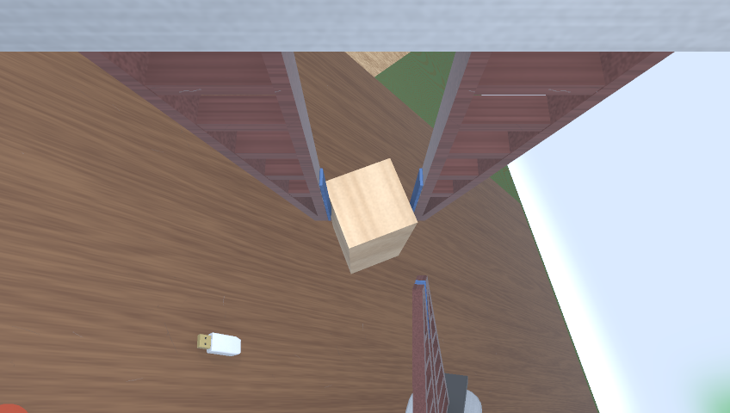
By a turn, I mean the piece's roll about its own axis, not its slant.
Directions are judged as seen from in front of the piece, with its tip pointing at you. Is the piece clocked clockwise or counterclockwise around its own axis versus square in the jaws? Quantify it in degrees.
clockwise, 21°
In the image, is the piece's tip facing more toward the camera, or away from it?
away
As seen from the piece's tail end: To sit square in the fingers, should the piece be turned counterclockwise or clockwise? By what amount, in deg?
clockwise, 21°
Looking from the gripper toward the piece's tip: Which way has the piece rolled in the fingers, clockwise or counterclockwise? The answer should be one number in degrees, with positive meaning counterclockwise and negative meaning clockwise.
+21
